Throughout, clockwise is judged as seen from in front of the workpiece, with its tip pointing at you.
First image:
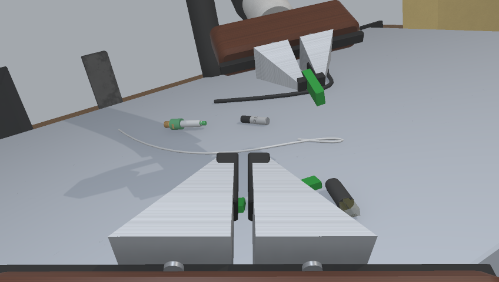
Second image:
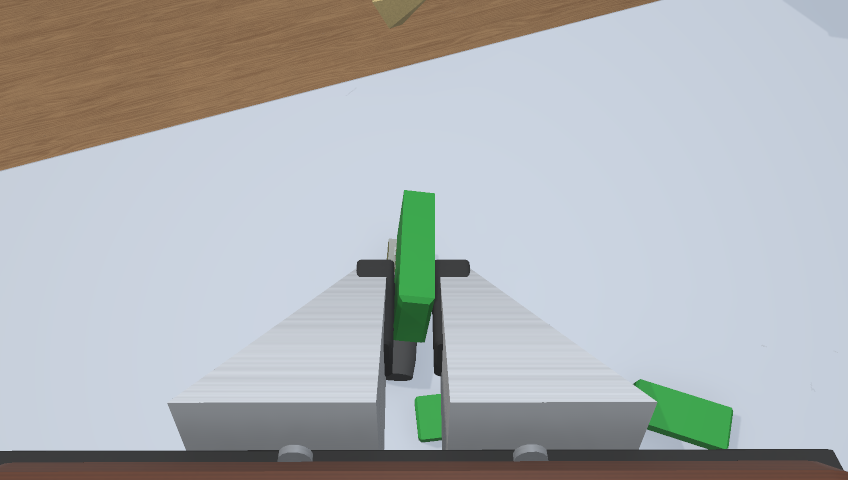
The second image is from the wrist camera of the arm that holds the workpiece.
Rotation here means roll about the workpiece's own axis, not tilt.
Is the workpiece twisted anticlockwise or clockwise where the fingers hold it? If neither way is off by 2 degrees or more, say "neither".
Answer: Anticlockwise
